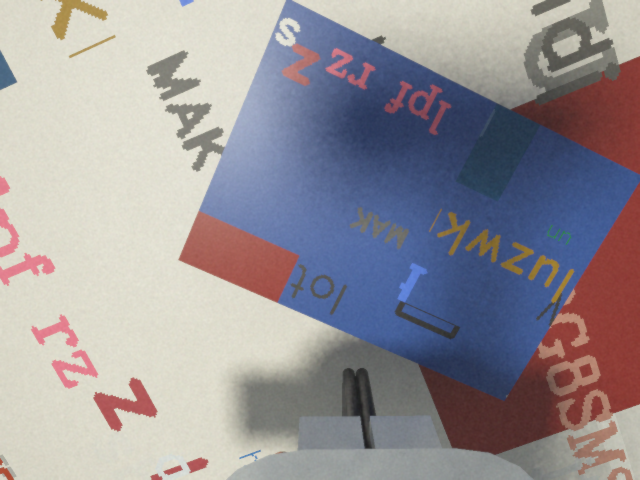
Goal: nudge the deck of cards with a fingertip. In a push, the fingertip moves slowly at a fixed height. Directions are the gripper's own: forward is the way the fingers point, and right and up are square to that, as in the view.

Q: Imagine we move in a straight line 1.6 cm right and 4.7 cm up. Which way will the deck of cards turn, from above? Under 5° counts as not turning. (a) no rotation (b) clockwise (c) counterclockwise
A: c

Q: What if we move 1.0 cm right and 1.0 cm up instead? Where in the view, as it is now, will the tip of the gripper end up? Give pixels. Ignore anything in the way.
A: (388, 373)
